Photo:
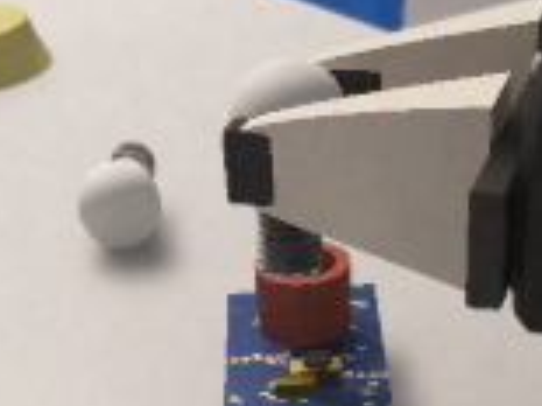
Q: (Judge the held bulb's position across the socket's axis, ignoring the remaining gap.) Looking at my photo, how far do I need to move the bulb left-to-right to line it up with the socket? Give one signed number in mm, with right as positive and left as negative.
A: +2.6 mm
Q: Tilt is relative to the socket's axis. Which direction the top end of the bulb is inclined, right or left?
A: It is inclined to the right.
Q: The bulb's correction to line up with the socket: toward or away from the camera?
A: Away
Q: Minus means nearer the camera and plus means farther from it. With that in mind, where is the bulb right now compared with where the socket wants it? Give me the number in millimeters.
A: -16.0 mm
